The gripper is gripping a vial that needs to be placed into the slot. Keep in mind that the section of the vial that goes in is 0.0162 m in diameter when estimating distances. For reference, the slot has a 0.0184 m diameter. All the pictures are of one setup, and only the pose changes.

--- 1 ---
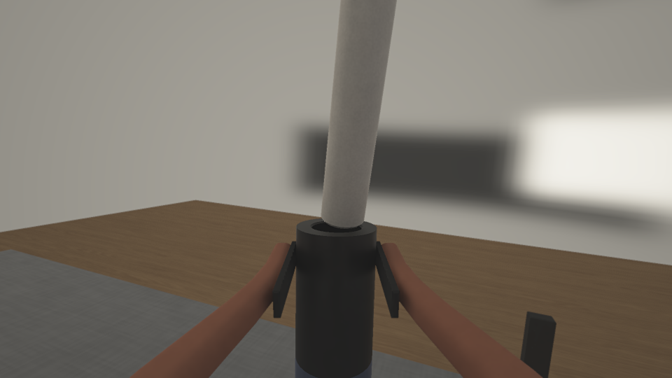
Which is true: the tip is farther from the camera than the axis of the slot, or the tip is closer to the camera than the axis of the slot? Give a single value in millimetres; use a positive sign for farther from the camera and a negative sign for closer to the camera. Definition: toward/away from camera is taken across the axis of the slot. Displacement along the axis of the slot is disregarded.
0.9
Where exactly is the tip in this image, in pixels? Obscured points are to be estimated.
(342, 219)

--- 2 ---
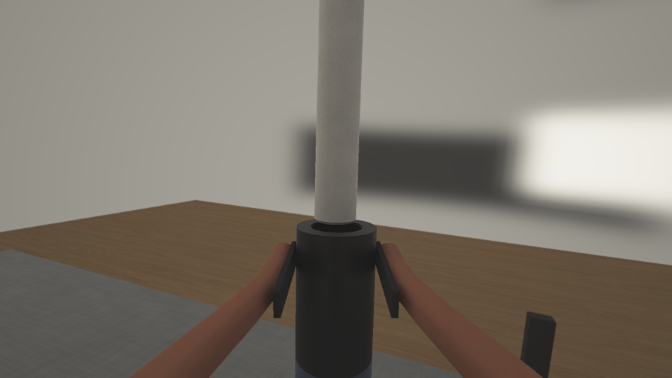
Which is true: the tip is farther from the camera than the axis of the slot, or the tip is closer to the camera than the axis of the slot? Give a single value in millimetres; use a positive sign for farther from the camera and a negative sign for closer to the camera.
5.5
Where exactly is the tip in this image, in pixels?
(335, 220)
